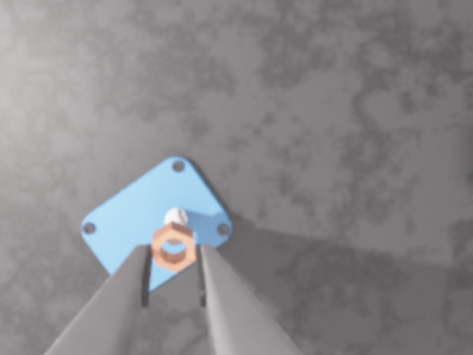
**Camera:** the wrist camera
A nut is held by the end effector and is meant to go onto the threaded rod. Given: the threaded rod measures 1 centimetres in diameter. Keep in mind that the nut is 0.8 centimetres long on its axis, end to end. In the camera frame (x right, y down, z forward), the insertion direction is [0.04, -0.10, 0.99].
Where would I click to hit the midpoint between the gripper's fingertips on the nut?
(173, 250)

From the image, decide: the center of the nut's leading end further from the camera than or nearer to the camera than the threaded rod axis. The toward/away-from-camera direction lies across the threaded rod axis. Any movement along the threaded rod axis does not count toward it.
further

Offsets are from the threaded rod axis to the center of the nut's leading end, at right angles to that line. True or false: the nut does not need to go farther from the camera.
True

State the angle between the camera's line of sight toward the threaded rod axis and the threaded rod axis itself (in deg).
17.8

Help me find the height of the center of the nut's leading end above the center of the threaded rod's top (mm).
5.5

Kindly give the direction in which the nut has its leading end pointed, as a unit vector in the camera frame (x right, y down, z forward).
[0.00, -0.25, 0.97]

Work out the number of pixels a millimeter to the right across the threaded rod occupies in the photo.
2.4

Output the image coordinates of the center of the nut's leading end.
(173, 240)

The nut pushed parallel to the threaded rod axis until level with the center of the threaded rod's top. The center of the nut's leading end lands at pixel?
(174, 236)

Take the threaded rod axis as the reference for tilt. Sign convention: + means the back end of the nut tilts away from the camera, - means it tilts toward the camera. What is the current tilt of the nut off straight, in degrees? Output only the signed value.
+8.7

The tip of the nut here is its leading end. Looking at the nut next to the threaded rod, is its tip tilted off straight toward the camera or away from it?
Its tip is tilted off toward the camera.

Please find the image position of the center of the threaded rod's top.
(174, 234)

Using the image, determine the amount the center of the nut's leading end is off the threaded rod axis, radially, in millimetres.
0.9
